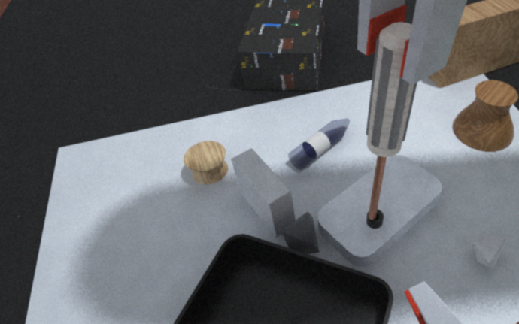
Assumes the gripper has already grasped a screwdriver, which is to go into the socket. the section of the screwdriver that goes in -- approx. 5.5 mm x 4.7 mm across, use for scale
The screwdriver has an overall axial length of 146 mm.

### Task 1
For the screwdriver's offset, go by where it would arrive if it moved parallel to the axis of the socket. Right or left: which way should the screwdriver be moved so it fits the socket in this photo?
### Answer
right
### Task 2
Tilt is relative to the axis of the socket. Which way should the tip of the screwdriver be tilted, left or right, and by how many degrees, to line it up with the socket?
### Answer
Right, 2 degrees
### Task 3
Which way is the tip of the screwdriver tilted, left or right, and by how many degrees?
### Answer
Left, 2 degrees
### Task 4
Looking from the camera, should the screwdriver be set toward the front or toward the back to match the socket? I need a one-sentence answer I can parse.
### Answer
It should be set toward the back.
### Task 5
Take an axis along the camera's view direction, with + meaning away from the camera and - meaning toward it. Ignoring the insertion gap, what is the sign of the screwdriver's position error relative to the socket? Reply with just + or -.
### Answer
-
